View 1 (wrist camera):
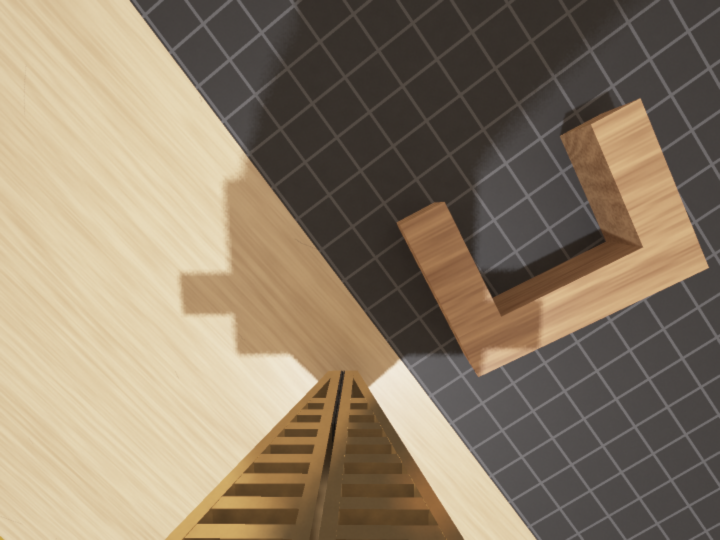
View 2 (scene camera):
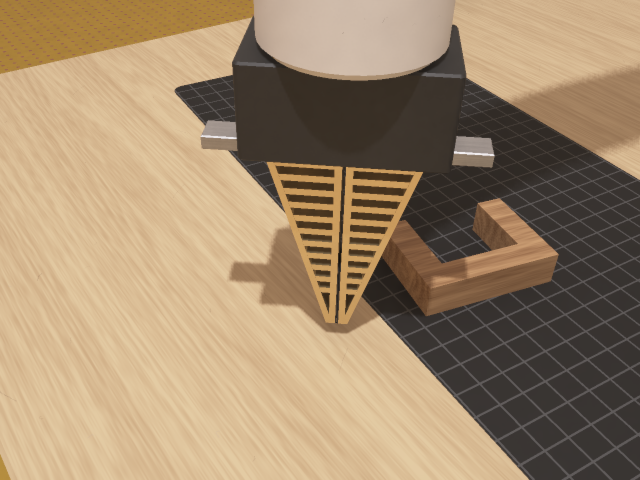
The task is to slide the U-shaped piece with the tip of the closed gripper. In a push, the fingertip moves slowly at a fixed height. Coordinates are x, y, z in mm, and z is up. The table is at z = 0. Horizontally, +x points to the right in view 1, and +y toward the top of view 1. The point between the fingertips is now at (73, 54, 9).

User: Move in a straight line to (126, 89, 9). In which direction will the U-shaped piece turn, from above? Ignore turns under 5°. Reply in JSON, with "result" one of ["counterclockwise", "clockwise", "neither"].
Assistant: {"result": "neither"}

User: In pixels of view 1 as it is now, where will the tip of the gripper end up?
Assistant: (506, 292)
